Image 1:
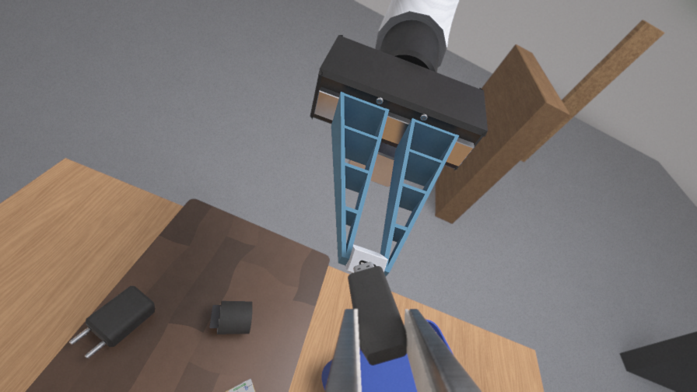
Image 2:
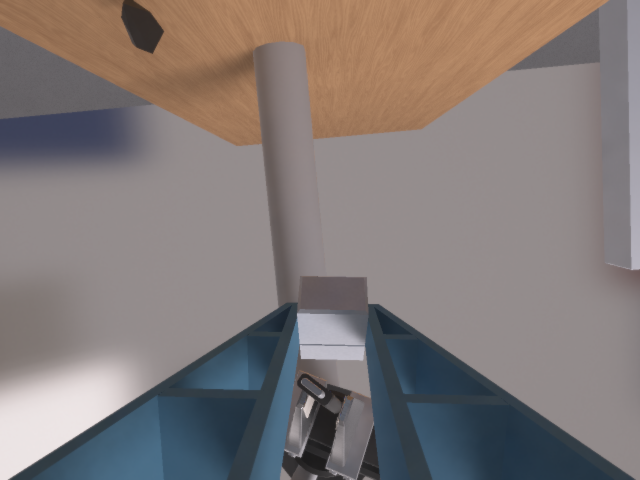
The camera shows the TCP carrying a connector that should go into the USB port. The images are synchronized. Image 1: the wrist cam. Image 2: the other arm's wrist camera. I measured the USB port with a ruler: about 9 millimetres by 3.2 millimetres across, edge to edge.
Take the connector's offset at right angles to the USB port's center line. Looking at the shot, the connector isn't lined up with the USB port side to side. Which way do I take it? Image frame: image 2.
Right

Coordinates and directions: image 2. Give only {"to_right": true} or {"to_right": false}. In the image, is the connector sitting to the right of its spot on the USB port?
{"to_right": false}

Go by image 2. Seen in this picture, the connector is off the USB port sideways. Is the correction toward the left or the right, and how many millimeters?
Toward the right, 6.7 mm

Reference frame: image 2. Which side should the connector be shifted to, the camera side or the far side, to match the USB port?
The far side, 1.7 mm.

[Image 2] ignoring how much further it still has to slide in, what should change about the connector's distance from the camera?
make it farther

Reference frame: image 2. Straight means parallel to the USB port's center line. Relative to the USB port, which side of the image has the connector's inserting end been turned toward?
Left

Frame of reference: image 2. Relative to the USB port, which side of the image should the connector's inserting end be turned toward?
Right

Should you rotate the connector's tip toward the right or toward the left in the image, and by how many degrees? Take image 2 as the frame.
Toward the right, 7°

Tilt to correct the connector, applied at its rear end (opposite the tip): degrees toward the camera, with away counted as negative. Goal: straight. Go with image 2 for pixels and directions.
18°

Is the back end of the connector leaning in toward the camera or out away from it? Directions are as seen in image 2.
away

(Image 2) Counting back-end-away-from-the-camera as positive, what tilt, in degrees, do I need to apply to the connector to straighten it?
-18 degrees
